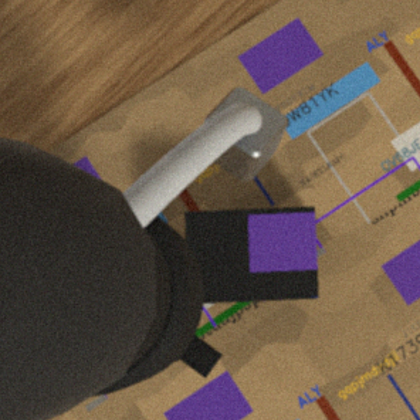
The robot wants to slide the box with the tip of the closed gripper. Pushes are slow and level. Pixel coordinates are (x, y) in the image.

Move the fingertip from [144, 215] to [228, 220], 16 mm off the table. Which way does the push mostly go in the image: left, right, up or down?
right

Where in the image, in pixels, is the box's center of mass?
[253, 257]

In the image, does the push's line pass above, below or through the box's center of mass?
Above it

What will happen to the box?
It slides, and turns clockwise by about 25° (seen from above).
